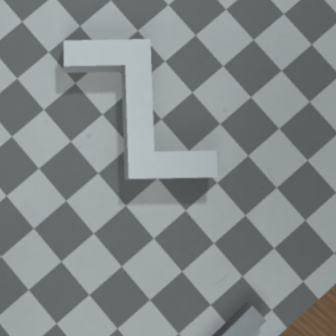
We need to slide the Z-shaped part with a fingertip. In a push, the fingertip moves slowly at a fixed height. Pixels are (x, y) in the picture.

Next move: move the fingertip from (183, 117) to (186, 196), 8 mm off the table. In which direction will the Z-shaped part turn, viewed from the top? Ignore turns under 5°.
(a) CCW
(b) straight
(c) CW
c
